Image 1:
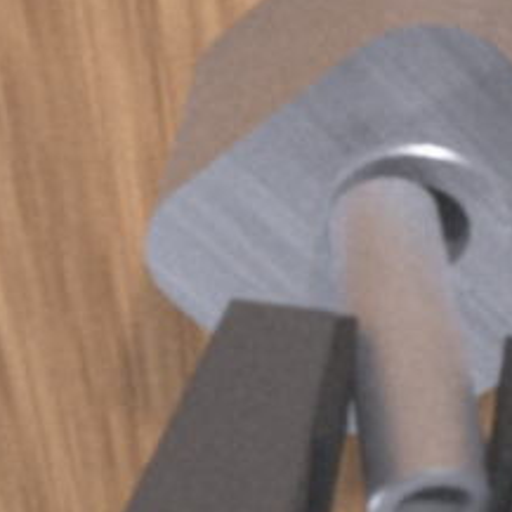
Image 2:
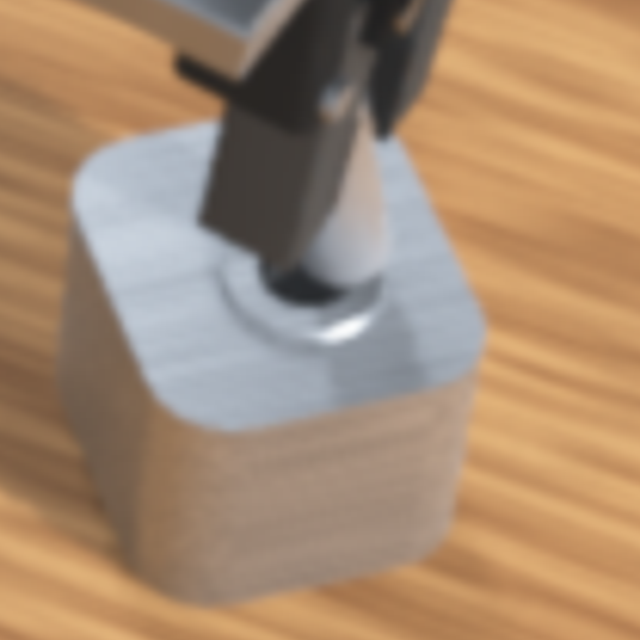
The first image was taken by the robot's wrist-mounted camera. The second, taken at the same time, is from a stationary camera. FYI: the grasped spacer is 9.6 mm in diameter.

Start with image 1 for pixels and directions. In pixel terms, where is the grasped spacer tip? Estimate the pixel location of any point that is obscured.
[383, 218]
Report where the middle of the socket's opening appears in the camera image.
[414, 231]
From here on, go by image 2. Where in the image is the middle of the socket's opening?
[305, 270]
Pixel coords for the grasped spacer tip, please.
[345, 248]
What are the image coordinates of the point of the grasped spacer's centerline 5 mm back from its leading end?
[340, 220]
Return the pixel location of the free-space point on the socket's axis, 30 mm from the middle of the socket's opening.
[333, 81]
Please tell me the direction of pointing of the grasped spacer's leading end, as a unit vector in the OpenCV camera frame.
[0.17, 0.59, 0.79]
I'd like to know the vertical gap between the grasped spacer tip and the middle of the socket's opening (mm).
2
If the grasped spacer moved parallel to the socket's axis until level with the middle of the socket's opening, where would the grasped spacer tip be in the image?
[342, 263]
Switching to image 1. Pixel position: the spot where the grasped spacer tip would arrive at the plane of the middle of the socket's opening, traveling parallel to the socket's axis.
[384, 202]
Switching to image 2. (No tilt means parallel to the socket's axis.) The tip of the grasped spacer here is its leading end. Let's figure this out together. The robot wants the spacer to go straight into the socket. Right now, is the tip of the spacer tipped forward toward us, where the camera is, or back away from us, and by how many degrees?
Back away from us, 6 degrees.
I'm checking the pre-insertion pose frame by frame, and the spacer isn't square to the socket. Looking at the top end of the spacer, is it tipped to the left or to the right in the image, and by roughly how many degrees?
To the left, about 11°
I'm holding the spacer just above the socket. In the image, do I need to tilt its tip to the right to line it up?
No
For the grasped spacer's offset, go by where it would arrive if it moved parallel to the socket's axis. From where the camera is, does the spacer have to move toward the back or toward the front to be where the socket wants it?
front
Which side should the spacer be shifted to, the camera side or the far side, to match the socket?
The camera side, 2 mm.
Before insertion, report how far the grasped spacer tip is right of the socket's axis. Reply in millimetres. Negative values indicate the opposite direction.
4
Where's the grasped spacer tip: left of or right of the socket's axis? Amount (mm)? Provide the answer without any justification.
4 mm right
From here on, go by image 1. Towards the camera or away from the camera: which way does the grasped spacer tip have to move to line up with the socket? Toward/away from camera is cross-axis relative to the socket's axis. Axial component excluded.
Away
